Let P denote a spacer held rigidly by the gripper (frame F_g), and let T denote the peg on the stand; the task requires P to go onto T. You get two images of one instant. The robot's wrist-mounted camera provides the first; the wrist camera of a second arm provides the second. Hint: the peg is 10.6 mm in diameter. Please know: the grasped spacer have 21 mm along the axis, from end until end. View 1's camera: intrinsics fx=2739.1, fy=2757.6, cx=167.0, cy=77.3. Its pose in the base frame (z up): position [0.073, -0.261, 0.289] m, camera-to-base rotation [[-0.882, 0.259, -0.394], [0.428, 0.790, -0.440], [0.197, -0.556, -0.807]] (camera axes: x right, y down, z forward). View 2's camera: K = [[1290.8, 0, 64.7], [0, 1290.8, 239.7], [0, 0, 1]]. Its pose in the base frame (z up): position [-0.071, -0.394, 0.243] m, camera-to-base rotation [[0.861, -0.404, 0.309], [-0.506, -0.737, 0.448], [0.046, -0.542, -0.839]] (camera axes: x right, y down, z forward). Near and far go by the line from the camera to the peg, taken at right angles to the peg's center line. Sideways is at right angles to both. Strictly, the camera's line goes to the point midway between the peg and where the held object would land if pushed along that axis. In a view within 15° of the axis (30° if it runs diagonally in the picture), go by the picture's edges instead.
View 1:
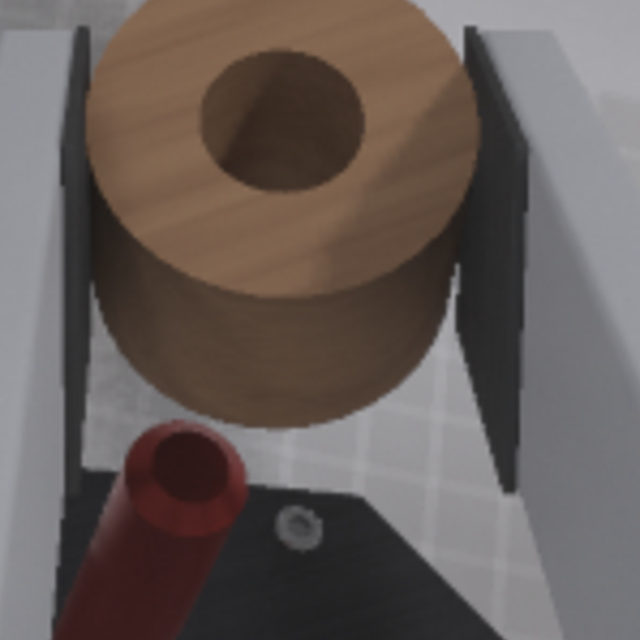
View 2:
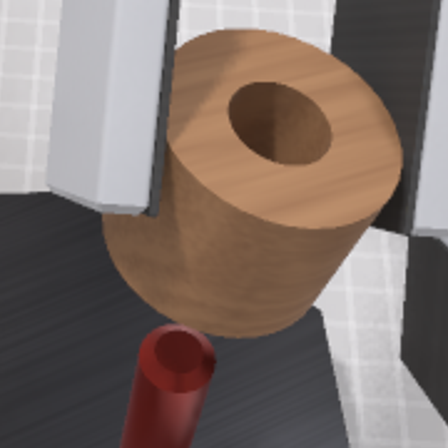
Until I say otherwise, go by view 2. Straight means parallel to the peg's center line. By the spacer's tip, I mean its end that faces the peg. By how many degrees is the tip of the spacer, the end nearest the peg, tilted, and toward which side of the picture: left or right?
9.8° to the left
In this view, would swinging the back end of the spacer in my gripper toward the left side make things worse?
No
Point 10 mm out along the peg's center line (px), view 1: [216, 411]
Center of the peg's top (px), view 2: [179, 351]
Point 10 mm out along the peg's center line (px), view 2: [188, 315]
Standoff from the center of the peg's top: 30.4 mm
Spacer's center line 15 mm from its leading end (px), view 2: [260, 157]
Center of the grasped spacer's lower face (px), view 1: [272, 265]
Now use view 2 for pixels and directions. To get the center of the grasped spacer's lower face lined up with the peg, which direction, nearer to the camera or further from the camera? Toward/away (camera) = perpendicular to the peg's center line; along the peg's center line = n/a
Further
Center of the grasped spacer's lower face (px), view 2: [213, 239]
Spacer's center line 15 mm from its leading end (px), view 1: [279, 163]
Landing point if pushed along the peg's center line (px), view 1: [188, 450]
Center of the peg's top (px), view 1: [190, 467]
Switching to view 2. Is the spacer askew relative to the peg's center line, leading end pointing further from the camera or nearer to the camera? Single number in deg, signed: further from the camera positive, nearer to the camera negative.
-6.4
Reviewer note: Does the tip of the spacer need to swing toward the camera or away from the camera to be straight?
The tip needs to swing 6.4° away from the camera.
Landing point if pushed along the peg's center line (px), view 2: [181, 361]
